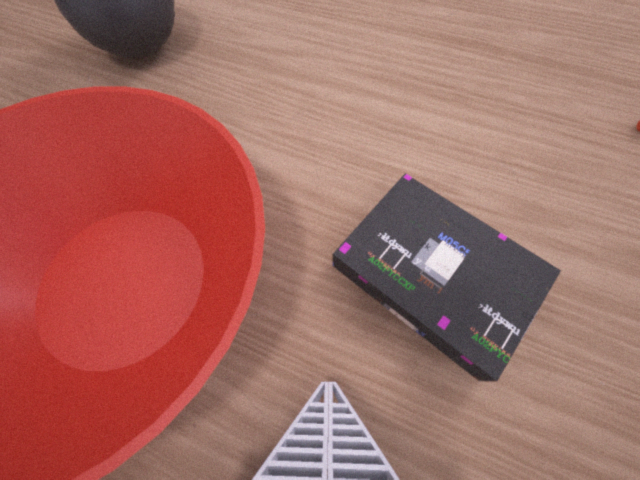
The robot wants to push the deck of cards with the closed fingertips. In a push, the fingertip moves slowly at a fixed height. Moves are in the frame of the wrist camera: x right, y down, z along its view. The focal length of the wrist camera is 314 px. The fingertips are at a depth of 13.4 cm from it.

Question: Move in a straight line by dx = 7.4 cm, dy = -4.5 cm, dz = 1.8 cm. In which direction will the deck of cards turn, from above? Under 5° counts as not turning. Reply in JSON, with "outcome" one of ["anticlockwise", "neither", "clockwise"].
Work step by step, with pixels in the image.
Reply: The push goes from (328, 385) to (479, 275).
In the image, it goes mostly right.
The center of mass is at (438, 268).
The push's line passes below the center of mass.
Pushing right, below the center of mass, turns it counterclockwise.
Answer: {"outcome": "anticlockwise"}
